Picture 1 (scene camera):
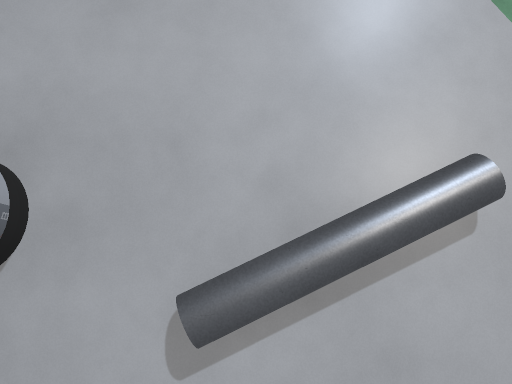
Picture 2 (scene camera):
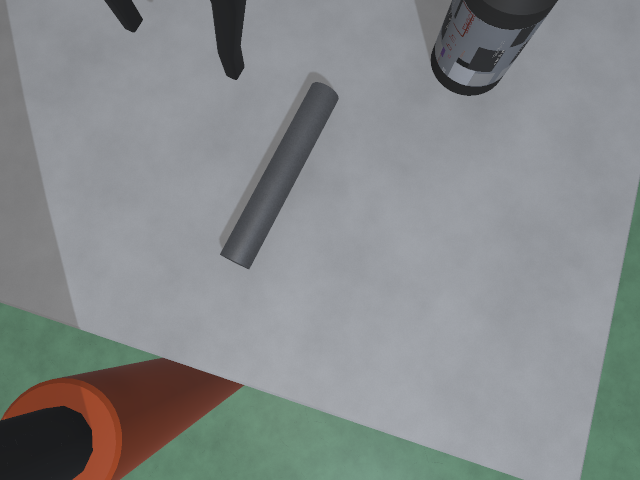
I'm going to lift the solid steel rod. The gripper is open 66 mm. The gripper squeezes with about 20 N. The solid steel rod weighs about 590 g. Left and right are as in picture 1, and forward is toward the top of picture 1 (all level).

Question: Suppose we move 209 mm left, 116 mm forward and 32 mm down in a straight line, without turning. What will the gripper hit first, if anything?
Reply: The bottle
